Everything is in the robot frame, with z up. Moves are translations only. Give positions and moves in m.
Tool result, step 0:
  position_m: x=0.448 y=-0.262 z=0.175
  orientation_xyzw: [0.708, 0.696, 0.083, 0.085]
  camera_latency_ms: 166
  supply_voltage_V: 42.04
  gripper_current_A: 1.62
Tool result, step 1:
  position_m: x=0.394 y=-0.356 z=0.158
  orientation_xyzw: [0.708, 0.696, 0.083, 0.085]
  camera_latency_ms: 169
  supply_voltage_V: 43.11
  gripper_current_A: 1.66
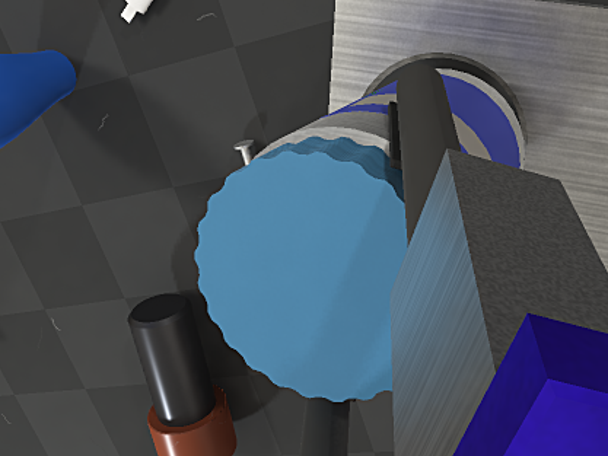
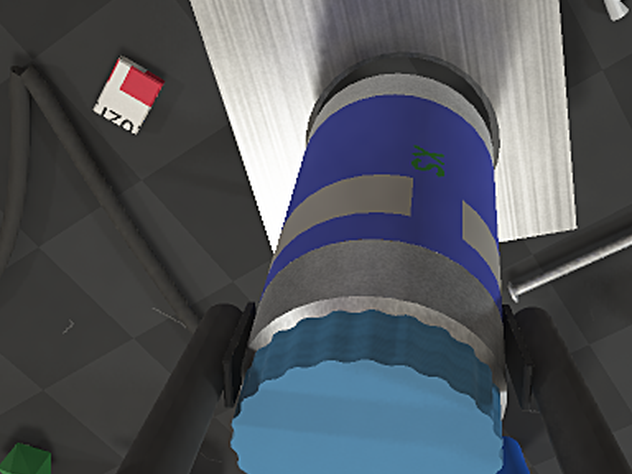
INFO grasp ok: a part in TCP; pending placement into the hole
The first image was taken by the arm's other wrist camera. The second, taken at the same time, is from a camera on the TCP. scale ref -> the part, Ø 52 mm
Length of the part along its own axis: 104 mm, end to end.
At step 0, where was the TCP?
x=0.448 y=-0.262 z=0.175
